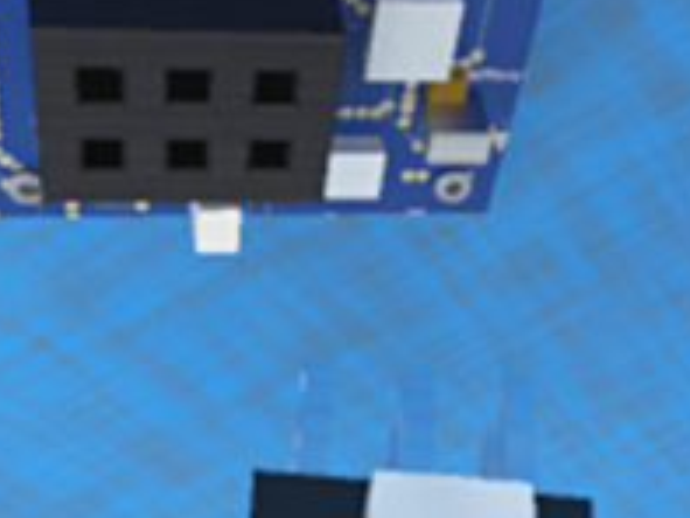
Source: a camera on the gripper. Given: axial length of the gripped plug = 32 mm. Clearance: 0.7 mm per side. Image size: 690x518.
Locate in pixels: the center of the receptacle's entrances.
(189, 125)

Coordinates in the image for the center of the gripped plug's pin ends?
(410, 404)

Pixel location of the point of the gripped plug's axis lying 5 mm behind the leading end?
(410, 453)

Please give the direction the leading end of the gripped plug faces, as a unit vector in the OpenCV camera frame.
[0.00, -0.84, 0.55]

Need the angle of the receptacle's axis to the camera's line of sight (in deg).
39.8 degrees

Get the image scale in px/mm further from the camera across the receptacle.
8.6

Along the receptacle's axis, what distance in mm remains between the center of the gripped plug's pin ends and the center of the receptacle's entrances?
35.3 mm

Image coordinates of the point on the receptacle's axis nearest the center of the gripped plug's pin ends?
(231, 414)

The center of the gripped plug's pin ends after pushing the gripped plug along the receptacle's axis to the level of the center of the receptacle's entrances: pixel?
(344, 123)

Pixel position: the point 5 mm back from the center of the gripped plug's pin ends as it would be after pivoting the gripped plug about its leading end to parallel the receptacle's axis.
(421, 452)

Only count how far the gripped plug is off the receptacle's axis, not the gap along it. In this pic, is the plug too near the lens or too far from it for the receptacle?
Too far

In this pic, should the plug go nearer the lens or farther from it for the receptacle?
Nearer

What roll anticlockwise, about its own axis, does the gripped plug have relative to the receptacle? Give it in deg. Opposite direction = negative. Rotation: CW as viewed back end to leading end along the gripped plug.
+1.2

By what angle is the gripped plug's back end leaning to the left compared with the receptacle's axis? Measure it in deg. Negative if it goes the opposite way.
+10.7

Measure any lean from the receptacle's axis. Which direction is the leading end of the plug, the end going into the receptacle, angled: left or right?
right
